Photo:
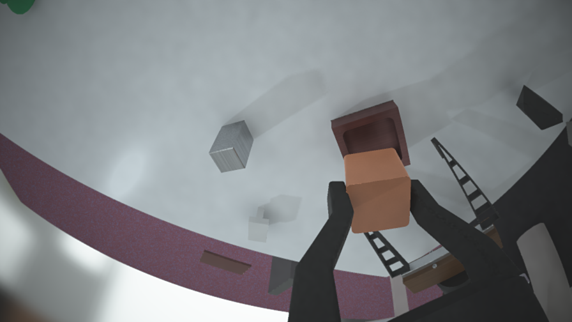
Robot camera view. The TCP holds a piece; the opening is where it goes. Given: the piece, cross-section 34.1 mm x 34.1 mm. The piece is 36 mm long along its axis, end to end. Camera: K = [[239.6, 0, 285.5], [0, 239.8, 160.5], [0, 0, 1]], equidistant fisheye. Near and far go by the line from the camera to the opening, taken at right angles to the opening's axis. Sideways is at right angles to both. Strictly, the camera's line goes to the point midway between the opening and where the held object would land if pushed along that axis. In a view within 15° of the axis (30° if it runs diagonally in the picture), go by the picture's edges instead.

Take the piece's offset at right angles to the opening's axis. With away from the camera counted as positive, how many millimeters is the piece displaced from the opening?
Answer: 7.9 mm
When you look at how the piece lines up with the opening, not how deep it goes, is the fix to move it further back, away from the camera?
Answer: No
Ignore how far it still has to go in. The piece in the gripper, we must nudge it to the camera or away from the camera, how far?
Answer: To the camera, 7.9 mm.
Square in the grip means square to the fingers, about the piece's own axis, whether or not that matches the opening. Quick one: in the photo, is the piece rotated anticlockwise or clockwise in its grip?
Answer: It's rotated anticlockwise in its grip.
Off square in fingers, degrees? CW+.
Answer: -15°
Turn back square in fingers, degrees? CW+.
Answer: +15°
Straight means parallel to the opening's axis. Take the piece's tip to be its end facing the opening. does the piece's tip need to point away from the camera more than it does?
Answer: no
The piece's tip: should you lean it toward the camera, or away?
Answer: toward
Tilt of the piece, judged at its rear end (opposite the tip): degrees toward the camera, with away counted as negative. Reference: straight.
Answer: 5°
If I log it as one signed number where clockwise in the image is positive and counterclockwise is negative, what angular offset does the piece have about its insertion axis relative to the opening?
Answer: 10°
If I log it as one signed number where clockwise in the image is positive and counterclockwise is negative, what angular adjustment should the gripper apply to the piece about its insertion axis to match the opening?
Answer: -10°
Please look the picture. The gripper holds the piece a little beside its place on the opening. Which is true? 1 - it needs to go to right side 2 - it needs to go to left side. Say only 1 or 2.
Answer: 1
